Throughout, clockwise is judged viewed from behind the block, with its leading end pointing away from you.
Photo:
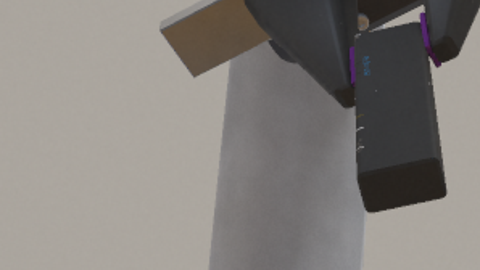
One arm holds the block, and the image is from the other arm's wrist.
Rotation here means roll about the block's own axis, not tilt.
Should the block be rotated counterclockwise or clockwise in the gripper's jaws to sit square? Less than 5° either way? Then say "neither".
Clockwise
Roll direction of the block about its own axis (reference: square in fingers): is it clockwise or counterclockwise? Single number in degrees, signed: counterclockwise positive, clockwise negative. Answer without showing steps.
15.1
